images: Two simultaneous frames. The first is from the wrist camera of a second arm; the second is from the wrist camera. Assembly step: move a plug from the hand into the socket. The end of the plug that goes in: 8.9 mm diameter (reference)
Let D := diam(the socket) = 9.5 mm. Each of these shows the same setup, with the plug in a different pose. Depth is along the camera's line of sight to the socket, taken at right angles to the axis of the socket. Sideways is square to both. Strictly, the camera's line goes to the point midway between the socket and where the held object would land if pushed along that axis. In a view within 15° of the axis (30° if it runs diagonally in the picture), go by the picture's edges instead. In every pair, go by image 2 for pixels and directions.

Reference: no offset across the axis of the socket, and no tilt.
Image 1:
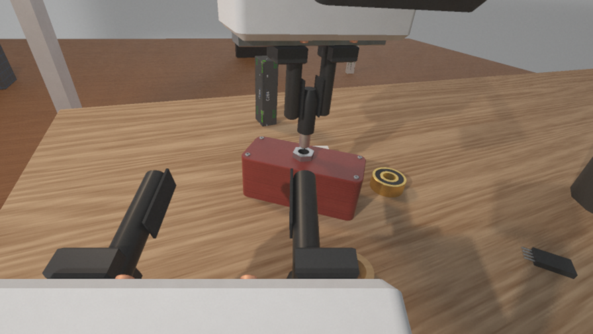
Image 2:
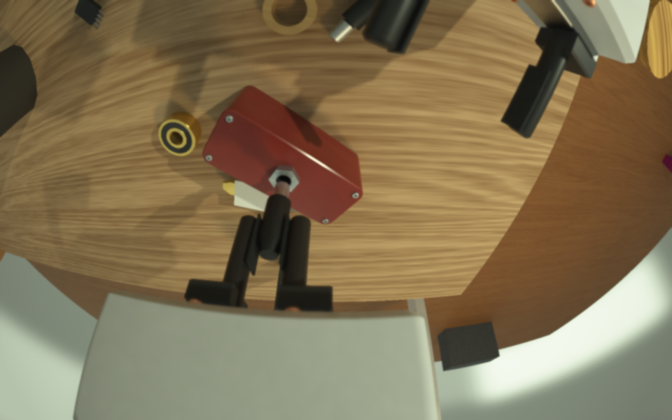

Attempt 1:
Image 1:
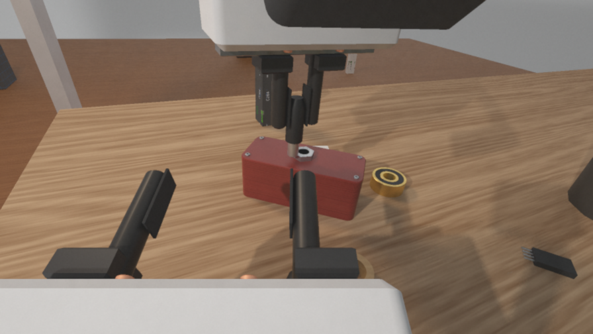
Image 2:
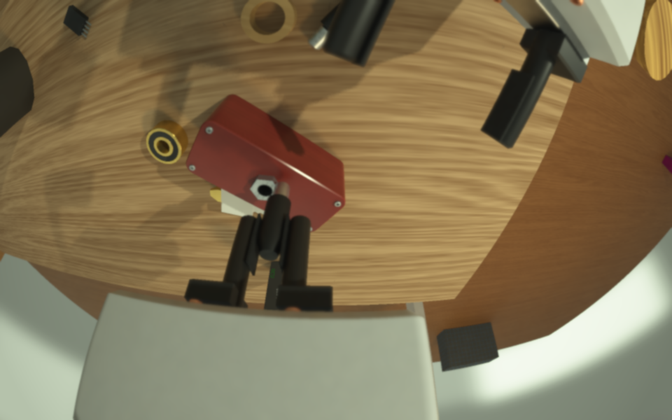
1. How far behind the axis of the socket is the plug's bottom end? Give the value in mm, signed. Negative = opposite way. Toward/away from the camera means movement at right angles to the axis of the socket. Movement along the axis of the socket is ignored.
-7.0

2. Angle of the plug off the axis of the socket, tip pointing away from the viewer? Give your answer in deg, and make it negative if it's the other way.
0.0

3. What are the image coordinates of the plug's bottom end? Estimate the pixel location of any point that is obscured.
(282, 186)

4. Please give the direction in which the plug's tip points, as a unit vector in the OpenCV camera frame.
[0.00, -0.72, 0.70]

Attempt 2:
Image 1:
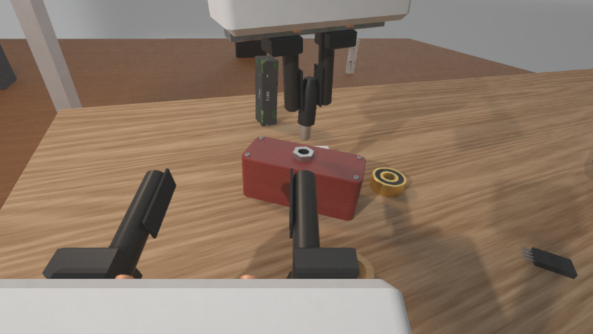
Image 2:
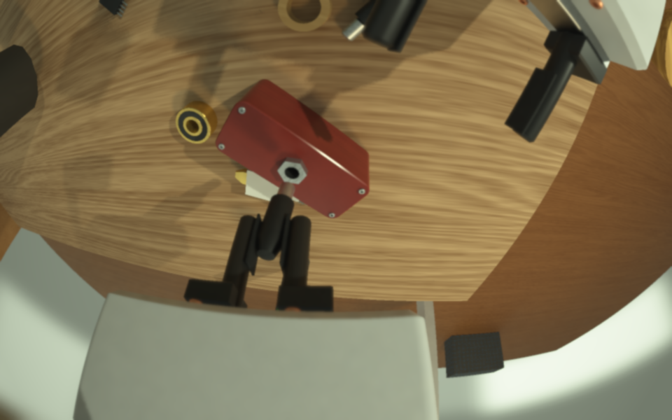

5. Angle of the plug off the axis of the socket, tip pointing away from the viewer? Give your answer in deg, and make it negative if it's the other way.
0.0

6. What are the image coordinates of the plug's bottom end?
(287, 185)

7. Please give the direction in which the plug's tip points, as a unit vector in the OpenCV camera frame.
[0.09, -0.72, 0.69]
